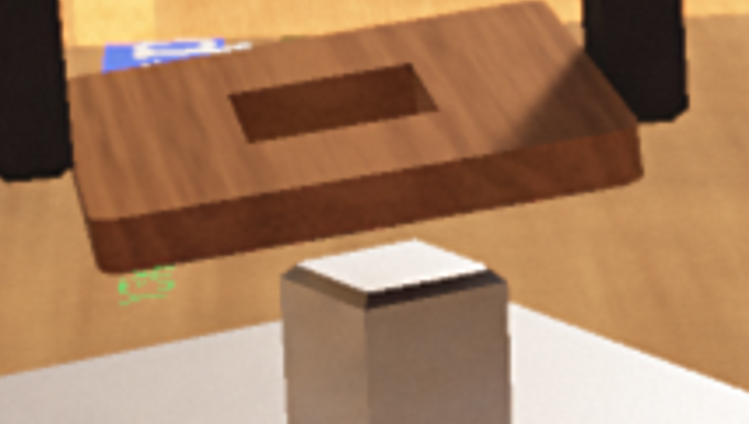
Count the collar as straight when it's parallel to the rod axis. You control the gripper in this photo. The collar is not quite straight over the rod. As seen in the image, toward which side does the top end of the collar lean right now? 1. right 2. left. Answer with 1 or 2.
2
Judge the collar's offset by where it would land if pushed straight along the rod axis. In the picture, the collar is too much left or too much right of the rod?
Too much left
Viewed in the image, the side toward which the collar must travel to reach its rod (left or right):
Right
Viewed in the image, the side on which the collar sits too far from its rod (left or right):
Left
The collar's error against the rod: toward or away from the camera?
Toward
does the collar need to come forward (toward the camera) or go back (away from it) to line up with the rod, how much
back, 5 mm
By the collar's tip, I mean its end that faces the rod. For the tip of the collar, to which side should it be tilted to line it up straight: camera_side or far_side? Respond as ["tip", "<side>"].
["tip", "camera_side"]
